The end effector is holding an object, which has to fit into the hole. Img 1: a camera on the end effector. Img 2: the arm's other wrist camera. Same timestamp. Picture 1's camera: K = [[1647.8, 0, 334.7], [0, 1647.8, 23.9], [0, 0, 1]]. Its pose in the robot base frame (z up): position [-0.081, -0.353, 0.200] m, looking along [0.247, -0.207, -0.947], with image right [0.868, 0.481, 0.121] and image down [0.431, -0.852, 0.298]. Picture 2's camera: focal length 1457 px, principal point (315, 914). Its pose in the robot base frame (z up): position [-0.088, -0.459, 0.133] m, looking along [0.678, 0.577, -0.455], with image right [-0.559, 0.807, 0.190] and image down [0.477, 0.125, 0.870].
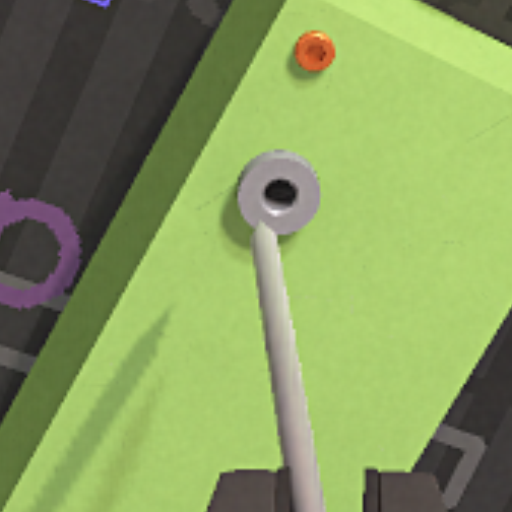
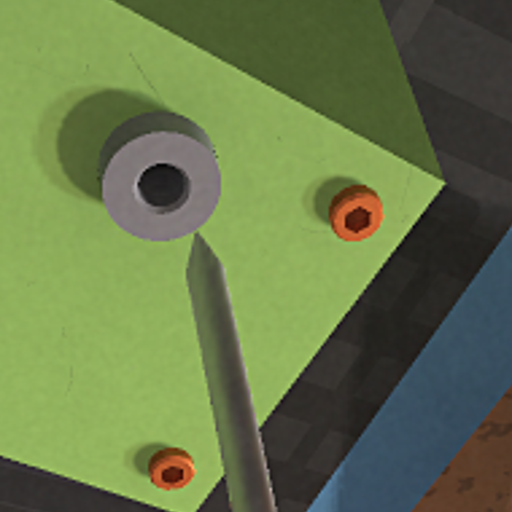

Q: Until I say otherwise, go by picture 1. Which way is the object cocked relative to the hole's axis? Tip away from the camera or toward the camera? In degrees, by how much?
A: toward, 1°
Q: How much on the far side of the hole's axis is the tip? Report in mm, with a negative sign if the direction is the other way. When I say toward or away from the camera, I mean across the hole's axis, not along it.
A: -1.7
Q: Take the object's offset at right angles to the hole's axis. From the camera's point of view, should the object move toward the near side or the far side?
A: Toward the far side.
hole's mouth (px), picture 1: (279, 196)
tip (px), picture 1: (260, 222)
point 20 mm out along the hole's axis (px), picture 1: (297, 275)
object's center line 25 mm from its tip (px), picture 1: (279, 340)
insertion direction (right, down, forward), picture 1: [-0.12, -0.30, 0.95]
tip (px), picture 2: (197, 234)
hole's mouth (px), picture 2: (162, 188)
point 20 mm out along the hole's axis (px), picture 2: (202, 366)
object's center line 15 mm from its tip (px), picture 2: (226, 375)
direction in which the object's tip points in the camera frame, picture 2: [-0.17, -0.87, 0.47]
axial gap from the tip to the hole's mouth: 9.4 mm
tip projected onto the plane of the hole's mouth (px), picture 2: (178, 153)
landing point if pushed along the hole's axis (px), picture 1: (254, 188)
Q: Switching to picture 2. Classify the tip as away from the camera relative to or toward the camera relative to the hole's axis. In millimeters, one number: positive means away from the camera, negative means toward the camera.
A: -2.5
